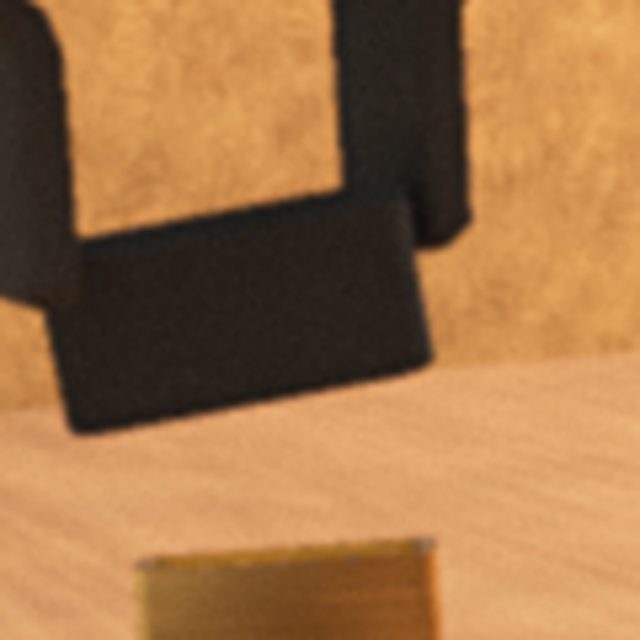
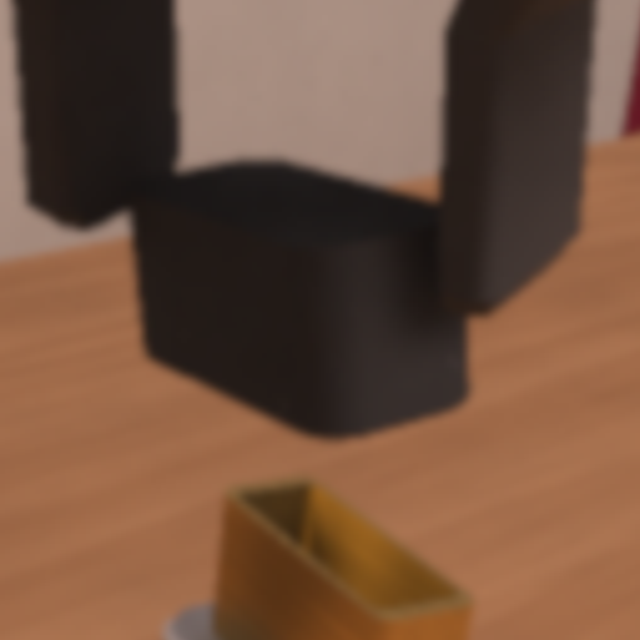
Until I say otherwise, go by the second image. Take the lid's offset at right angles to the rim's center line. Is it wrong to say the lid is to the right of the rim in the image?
Yes

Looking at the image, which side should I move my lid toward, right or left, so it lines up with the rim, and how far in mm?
Right, 5 mm

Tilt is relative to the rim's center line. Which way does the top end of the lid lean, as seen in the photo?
Left

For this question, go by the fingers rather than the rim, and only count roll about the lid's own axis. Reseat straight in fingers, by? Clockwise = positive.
-28°

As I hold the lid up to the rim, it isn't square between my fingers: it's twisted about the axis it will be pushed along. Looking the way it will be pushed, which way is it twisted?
Clockwise

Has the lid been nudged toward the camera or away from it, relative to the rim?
Toward it

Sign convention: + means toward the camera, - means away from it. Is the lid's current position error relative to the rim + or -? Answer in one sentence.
The error is +.
